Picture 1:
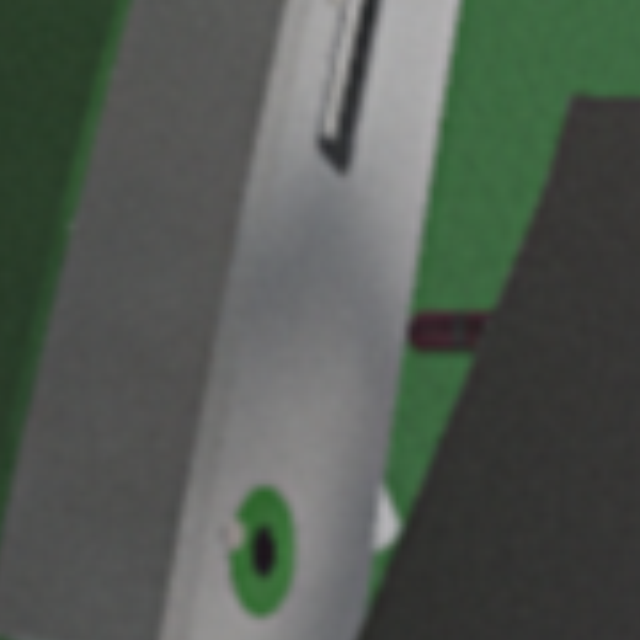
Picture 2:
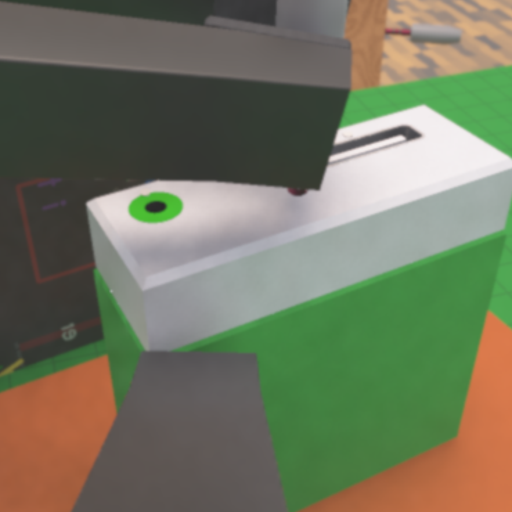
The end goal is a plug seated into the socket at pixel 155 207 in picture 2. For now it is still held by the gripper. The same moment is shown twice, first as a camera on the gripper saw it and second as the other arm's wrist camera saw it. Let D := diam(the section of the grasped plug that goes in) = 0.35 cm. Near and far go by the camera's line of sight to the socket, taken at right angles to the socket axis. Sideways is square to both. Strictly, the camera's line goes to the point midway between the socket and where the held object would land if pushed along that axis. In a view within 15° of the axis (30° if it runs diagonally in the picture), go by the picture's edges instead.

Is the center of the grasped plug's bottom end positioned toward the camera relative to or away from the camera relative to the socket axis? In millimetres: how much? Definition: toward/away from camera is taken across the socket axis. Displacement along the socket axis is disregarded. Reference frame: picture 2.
1.3 mm toward
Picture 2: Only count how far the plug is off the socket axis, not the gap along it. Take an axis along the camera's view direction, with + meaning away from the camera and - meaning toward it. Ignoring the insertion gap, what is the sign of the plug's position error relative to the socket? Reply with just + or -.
-
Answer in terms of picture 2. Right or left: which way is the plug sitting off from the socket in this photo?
right
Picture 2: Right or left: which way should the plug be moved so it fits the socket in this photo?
left
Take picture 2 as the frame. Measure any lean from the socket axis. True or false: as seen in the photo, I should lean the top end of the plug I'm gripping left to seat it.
True
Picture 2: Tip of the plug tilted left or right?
Left
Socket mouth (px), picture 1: (263, 551)
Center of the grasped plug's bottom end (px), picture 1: (411, 332)
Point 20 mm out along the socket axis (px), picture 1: (534, 570)
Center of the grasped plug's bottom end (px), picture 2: (297, 192)
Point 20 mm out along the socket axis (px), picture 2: (145, 101)
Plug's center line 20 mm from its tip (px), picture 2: (306, 82)
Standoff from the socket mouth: 3.0 mm
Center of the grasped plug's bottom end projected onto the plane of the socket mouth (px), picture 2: (296, 207)
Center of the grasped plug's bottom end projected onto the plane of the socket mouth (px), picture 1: (376, 332)
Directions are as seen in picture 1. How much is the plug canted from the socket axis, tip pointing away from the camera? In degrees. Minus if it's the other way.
-1.3
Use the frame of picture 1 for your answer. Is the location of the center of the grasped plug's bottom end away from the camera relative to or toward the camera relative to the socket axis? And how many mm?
17.1 mm away
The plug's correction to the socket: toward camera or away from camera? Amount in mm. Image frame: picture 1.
Toward camera, 17.1 mm.
